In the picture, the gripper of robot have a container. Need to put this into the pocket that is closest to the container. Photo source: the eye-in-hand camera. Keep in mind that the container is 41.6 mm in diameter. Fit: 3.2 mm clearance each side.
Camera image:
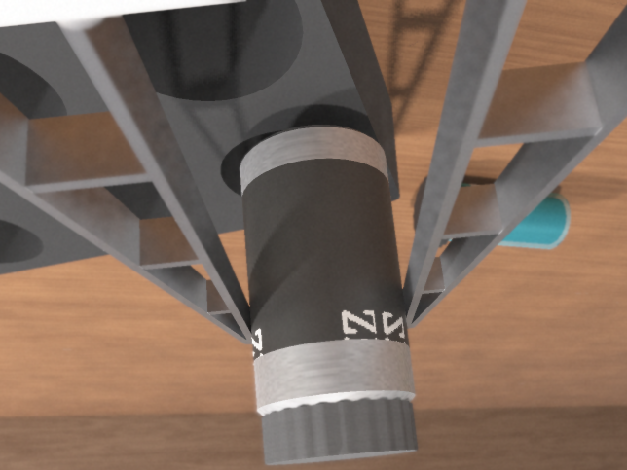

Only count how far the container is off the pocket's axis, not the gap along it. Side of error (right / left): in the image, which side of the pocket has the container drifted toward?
Right
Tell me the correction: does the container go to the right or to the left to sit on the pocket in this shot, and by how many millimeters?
To the left, 5 millimeters
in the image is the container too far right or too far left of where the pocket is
too far right
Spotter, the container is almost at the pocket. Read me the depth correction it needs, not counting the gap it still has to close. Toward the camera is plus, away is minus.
-21 mm
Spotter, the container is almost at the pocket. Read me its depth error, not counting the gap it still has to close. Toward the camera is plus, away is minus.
+21 mm
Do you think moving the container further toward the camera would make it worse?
Yes
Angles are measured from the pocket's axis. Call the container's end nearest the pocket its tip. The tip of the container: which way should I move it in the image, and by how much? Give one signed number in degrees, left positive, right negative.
-2°
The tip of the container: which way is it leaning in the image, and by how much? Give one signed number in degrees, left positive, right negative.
2°
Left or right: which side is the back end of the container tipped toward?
Right
